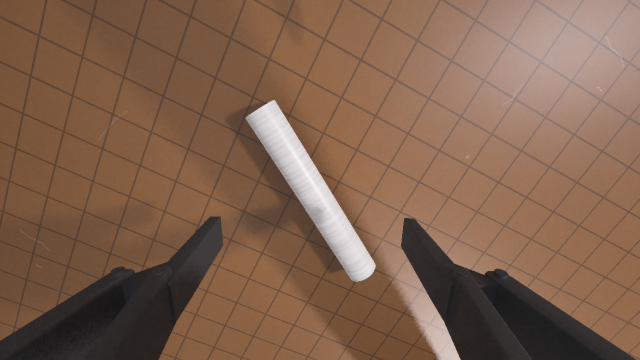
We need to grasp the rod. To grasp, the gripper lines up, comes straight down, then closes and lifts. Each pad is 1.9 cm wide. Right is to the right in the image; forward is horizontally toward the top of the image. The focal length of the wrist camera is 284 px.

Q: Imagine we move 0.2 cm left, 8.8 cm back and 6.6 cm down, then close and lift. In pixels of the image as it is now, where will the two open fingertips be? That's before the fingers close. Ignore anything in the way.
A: [253, 286] and [369, 286]

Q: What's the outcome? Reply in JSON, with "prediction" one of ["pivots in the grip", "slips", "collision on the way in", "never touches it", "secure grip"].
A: {"prediction": "never touches it"}

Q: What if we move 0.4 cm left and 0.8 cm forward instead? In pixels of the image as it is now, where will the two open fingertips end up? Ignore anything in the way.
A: [213, 218] and [396, 220]

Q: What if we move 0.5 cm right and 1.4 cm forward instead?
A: [228, 208] and [413, 210]

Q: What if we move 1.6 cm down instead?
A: [230, 219] and [394, 220]

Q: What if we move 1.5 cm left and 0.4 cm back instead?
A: [196, 237] and [375, 238]
